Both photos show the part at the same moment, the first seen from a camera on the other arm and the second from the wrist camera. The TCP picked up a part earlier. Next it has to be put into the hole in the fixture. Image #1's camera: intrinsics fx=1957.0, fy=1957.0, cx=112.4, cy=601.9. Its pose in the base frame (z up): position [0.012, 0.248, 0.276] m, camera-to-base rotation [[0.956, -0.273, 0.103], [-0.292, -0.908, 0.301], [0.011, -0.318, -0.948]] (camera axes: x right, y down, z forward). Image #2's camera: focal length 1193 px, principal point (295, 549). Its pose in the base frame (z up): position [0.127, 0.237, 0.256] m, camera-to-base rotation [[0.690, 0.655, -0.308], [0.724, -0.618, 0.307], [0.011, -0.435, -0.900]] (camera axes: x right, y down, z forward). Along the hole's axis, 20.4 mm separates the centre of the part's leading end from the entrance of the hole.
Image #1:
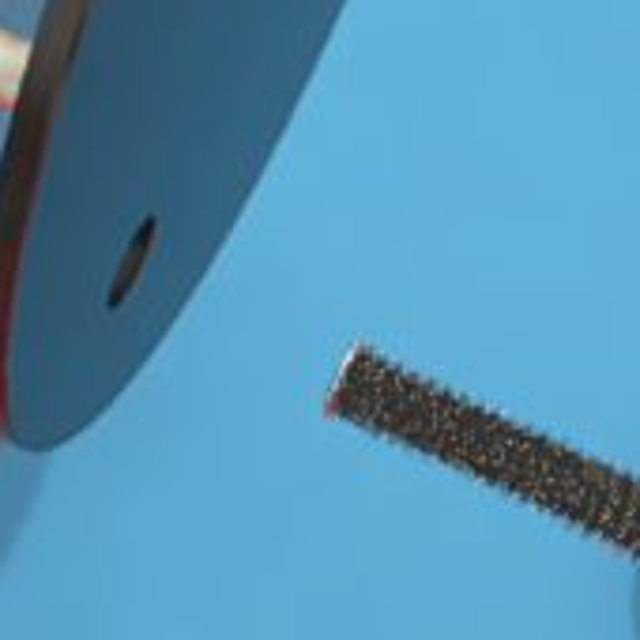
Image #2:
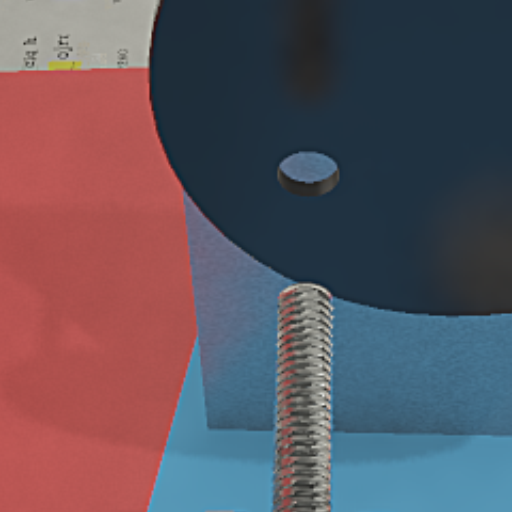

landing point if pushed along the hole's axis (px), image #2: (307, 187)
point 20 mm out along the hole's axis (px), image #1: (337, 361)
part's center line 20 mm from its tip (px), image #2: (303, 419)
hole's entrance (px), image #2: (308, 174)
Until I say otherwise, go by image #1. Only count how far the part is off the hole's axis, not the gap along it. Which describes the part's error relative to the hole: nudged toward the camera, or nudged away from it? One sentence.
It's nudged away from the camera.
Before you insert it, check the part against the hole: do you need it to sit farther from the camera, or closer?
Closer
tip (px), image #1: (338, 376)
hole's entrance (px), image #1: (131, 263)
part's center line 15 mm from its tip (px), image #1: (495, 450)
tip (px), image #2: (305, 298)
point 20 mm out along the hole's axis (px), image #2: (306, 285)
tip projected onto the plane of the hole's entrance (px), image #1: (130, 277)
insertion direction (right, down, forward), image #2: [0.02, -0.90, 0.44]
